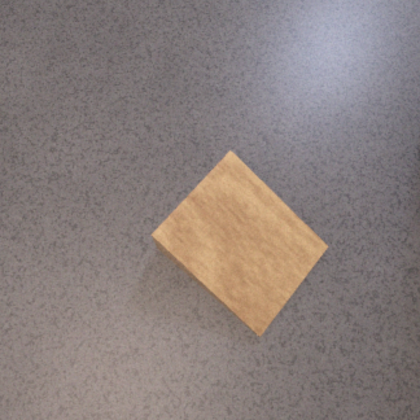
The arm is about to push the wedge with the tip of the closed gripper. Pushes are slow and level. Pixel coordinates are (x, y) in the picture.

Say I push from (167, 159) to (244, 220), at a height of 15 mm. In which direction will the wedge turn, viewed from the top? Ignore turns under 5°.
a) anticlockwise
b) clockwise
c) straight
b

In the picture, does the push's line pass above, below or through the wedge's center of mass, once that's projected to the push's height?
Above it

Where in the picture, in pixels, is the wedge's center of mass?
(230, 233)

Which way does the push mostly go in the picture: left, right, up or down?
right
